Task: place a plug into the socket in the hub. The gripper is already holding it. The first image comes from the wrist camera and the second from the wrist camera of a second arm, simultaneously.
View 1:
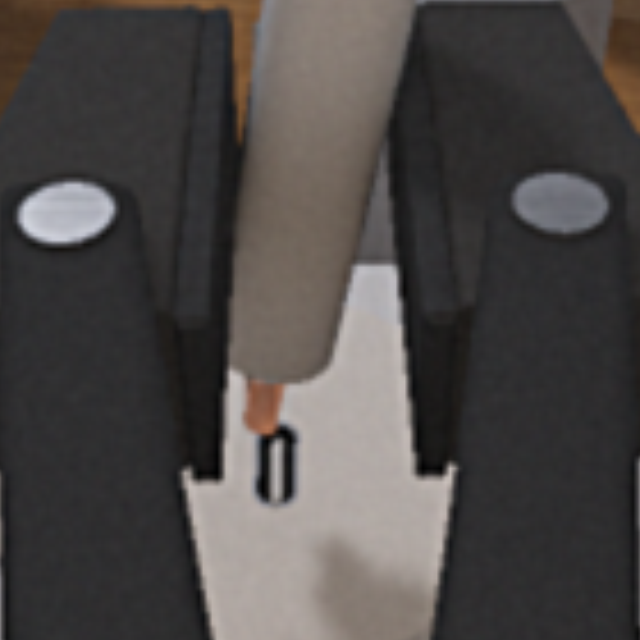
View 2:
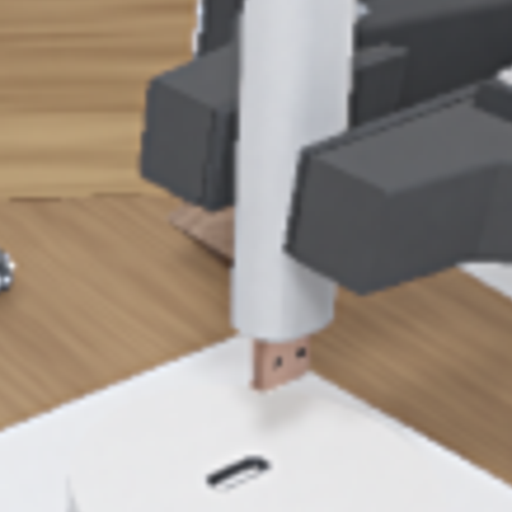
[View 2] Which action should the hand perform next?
Swing the plug's back end 5° to the right and 6° nearer to the camera, pivoting on its leading end. Shift the plug 3 mm to the left and 2 mm nearer to the camera. Then slide it straight in.
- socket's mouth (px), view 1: (276, 463)
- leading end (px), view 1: (260, 394)
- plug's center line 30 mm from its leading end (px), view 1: (326, 59)
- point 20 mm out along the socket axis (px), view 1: (276, 280)
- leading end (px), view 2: (279, 381)
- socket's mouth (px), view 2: (238, 472)
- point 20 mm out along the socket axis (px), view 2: (259, 321)
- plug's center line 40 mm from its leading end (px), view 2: (298, 19)
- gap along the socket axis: 12 mm
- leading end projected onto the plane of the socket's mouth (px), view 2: (265, 467)
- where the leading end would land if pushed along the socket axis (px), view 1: (261, 495)

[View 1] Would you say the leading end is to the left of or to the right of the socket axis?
left

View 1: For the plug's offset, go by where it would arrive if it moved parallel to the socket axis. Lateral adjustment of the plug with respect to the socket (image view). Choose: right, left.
Right

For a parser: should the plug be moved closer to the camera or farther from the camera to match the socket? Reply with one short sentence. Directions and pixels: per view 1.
It should be moved farther from the camera.

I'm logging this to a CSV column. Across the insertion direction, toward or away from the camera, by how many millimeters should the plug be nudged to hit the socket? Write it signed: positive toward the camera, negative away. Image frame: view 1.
-3
